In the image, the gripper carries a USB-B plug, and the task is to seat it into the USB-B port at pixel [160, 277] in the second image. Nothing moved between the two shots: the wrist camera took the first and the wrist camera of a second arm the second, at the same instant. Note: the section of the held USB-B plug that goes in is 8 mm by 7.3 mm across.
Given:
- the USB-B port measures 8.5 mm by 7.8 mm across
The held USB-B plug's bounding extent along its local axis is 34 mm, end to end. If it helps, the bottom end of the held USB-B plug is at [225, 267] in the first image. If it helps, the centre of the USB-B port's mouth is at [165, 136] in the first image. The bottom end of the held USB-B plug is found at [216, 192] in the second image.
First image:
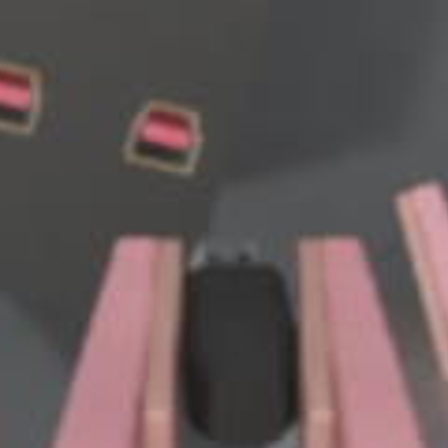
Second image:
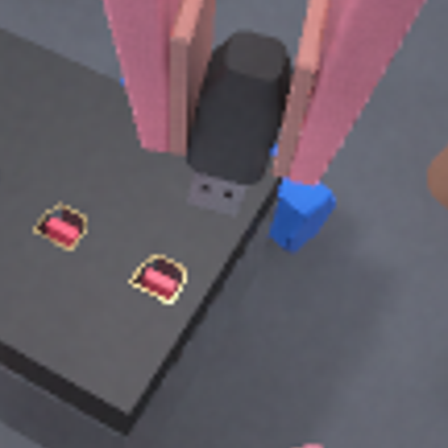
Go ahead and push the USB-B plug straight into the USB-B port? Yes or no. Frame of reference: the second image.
No. Swing the USB-B plug's rear end 3° left, pivoting on its tip. Roll it 15° clockwise, as seen from its rear end. Move the USB-B plug 7.1 mm left and 3.6 mm to the far side. Then guide it straight in.
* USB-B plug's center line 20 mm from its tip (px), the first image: [237, 347]
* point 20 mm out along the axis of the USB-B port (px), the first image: [163, 190]
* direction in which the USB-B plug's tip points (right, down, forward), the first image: [-0.08, -0.17, 0.98]
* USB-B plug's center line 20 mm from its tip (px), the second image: [238, 116]
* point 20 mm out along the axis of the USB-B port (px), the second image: [168, 223]
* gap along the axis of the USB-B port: 37.3 mm
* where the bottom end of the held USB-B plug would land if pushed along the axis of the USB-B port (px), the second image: [194, 299]
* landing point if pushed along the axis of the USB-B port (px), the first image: [219, 156]
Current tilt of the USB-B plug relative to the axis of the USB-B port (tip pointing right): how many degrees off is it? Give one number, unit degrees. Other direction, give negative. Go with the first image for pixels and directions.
-3
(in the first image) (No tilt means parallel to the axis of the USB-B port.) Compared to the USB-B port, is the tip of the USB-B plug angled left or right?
Left.
